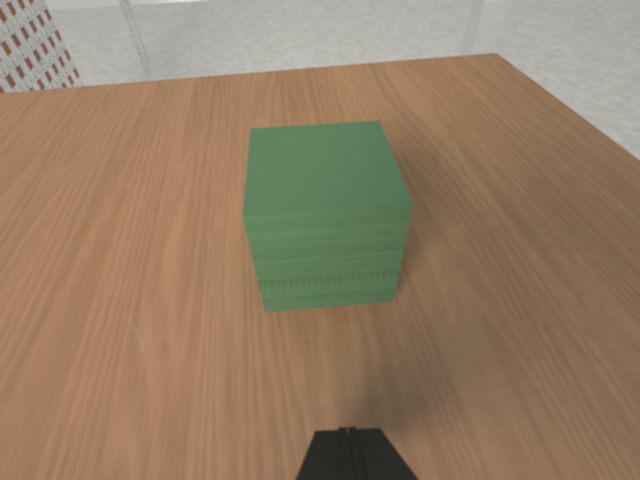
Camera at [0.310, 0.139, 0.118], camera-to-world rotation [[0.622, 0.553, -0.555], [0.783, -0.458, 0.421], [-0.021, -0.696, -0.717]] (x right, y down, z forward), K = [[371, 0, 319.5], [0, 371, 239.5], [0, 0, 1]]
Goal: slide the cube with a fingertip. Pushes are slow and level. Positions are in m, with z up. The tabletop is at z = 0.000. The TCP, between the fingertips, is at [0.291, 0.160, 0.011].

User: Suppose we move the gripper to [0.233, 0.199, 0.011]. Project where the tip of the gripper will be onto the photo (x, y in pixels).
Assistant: [324, 252]

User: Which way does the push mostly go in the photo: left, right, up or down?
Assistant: up

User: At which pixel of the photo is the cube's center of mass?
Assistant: [322, 215]

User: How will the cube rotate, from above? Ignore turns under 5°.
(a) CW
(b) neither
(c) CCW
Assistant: b

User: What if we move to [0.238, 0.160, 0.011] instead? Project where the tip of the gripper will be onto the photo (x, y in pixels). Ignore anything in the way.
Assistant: [243, 314]

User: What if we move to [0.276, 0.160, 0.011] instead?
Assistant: [311, 403]
